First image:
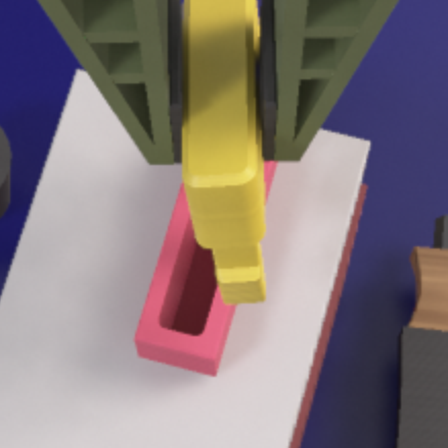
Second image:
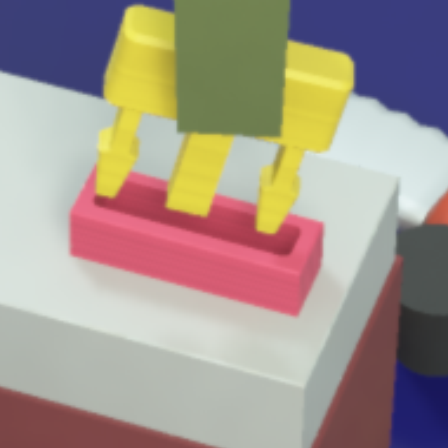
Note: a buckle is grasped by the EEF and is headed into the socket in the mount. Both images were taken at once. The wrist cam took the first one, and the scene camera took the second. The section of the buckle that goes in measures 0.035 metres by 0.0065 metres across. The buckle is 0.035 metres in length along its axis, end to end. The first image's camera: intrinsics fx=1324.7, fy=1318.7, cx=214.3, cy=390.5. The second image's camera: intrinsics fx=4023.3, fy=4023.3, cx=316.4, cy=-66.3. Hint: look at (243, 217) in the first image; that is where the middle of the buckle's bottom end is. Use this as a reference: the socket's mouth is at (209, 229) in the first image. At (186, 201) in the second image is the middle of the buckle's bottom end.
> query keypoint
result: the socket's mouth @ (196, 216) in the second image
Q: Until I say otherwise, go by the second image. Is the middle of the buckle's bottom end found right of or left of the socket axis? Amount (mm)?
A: Left, 2 mm
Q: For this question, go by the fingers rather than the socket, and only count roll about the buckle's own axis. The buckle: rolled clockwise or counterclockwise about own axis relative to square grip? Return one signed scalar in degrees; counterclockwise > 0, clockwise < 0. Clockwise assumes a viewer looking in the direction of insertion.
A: -1
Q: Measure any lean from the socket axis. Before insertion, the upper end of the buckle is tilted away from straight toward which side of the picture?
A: Right
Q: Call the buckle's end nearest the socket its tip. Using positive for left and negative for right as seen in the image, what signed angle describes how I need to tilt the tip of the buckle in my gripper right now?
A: -14°
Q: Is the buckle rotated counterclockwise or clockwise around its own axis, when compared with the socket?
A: Counterclockwise
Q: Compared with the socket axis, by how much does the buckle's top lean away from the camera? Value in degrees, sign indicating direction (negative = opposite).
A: 5
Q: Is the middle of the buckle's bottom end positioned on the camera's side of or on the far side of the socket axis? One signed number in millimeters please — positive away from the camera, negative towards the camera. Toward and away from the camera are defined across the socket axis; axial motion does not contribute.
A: -5
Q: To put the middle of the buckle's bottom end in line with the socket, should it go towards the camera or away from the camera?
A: Away
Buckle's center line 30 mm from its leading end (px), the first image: (222, 88)
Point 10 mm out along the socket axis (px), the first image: (208, 205)
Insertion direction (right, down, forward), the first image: [0.02, 0.25, 0.97]
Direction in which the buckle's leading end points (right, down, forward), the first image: [0.11, 0.46, 0.88]
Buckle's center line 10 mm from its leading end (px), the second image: (201, 157)
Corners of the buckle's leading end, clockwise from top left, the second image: (97, 168), (276, 209), (275, 234), (95, 193)
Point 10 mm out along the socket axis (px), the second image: (197, 175)
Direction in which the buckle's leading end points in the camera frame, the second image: [-0.27, 0.77, 0.57]
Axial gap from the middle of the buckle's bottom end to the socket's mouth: 9 mm
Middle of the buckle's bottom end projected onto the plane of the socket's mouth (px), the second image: (185, 238)
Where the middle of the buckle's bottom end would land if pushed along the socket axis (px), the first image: (243, 237)
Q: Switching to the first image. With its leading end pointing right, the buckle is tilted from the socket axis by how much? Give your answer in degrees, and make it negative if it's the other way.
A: 5
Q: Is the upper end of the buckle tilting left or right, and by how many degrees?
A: Left, 5 degrees
